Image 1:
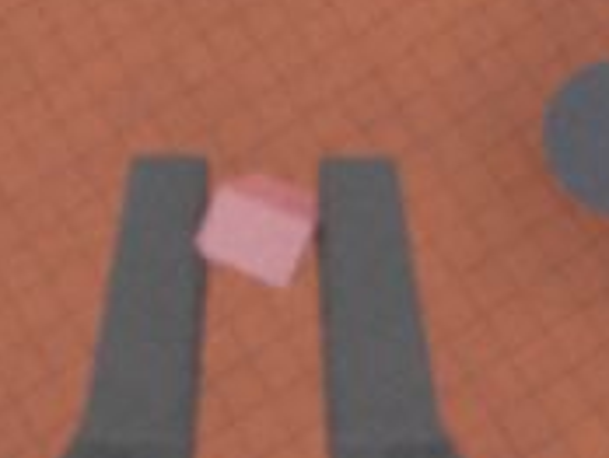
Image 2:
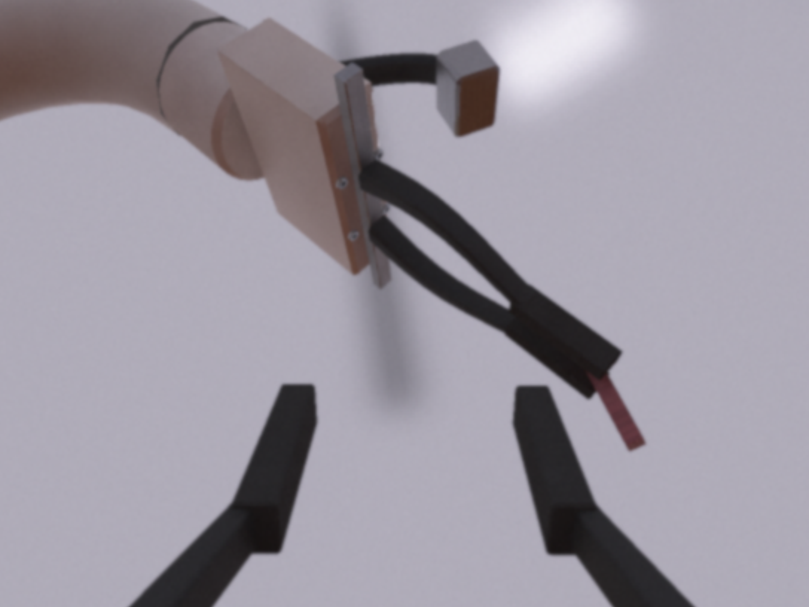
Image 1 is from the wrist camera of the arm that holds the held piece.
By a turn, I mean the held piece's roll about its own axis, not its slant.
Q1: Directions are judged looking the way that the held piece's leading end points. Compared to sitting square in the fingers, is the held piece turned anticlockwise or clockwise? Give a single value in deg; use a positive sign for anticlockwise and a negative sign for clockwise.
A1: -22

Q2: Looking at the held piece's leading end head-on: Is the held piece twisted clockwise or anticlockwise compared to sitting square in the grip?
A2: Anticlockwise
